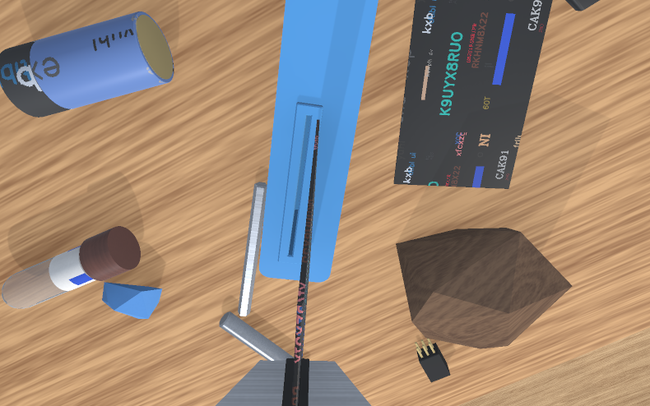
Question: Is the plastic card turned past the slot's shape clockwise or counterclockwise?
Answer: counterclockwise

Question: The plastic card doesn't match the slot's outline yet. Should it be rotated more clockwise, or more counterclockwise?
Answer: It should be rotated more clockwise.

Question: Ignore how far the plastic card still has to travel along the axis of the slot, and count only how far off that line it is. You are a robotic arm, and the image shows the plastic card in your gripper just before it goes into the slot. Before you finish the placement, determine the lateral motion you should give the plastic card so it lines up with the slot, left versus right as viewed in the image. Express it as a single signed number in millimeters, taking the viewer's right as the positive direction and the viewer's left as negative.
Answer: -5.2 mm

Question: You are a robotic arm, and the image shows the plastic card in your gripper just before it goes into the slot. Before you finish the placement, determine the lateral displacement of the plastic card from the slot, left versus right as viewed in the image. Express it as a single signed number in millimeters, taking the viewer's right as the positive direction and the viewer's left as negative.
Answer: +5.2 mm
